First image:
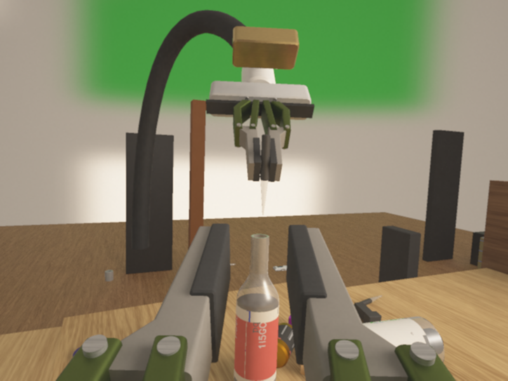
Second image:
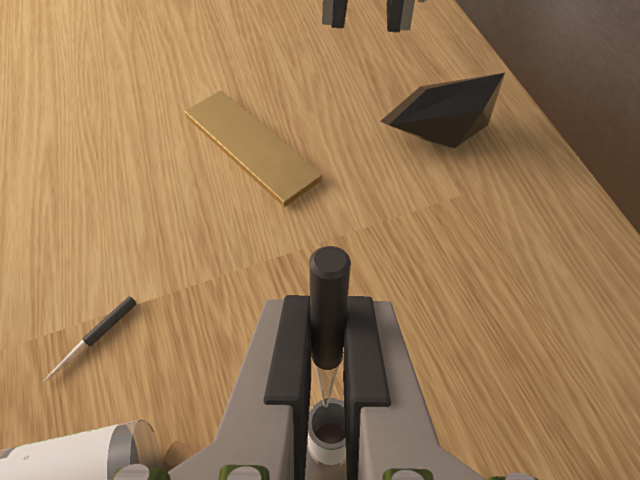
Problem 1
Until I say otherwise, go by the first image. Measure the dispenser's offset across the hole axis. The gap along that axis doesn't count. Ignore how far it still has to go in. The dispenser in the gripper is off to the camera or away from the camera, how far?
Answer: To the camera, 0.8 mm.
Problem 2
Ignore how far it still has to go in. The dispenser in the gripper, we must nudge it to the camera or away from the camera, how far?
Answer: Away from the camera, 0.8 mm.
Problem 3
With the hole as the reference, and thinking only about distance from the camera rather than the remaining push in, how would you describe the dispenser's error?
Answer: Closer to the camera than the target
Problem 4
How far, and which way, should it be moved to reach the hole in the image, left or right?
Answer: 2.1 mm left
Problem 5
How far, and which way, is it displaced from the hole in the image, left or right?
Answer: 2.1 mm right
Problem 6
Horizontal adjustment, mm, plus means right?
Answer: -2.1 mm
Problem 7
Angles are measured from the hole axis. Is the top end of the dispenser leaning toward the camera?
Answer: Yes
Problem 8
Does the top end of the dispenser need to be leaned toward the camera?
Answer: No
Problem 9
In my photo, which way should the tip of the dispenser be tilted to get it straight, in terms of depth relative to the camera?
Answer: Toward the camera
